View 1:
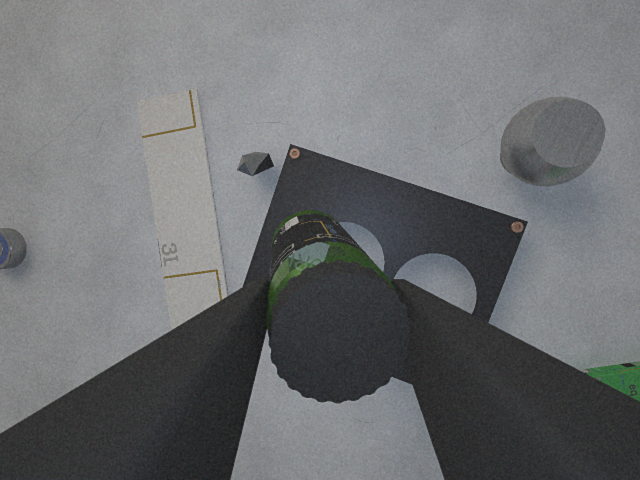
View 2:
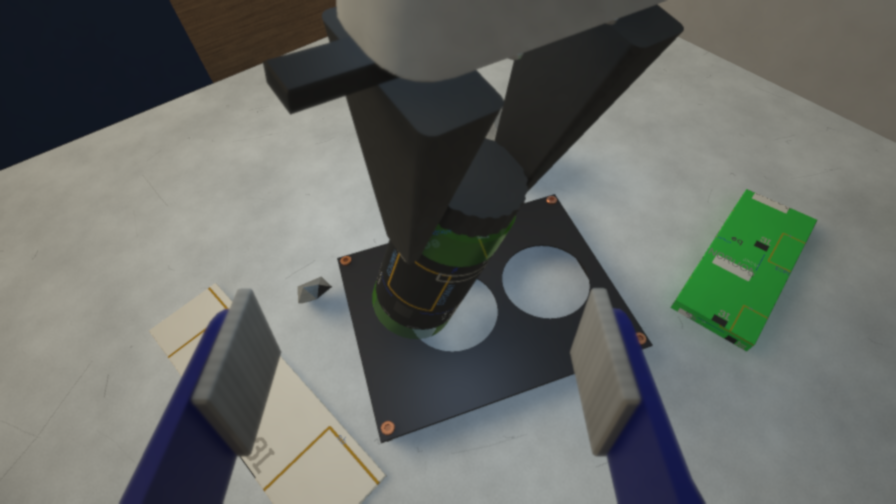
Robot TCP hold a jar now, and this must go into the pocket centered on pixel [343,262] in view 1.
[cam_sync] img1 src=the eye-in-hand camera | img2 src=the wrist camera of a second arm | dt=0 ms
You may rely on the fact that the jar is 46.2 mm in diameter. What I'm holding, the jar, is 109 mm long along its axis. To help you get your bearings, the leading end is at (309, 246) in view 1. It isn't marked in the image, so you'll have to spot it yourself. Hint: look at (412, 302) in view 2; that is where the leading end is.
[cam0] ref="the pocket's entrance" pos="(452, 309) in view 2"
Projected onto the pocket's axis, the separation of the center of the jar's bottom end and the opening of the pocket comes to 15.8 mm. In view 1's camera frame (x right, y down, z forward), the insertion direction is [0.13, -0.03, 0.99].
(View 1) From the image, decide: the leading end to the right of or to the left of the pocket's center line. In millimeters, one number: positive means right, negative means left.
-20
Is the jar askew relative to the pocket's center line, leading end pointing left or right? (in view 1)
left
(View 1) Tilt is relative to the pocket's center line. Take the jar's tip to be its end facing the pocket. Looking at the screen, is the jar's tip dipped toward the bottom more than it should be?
No
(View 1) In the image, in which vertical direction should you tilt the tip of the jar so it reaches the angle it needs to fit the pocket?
Down
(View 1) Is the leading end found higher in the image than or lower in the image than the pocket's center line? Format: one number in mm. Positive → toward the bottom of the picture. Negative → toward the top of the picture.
-11
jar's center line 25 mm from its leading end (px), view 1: (313, 258)
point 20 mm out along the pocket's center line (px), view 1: (341, 265)
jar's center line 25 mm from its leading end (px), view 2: (422, 280)
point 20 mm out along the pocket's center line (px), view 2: (451, 292)
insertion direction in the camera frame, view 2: [0.05, 0.58, 0.81]
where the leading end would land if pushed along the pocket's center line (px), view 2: (415, 315)
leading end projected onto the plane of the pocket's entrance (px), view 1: (313, 245)
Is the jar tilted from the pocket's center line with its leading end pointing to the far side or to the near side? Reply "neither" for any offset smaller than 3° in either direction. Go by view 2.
far side
